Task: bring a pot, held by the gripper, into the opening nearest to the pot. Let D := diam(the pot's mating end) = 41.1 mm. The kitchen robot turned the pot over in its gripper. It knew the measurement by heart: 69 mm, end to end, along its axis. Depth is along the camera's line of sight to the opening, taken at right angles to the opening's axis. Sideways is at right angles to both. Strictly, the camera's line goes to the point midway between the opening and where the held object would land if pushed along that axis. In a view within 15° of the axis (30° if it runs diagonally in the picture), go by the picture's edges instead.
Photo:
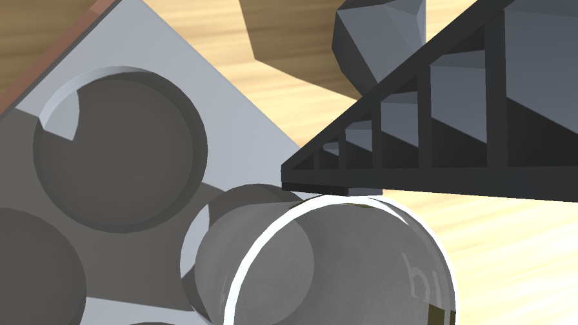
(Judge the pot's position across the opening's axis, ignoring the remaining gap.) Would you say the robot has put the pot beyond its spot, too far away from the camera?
No

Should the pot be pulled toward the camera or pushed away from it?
pushed

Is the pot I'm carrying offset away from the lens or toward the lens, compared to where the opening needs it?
It's offset toward the lens.

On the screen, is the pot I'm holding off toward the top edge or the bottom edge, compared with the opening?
bottom
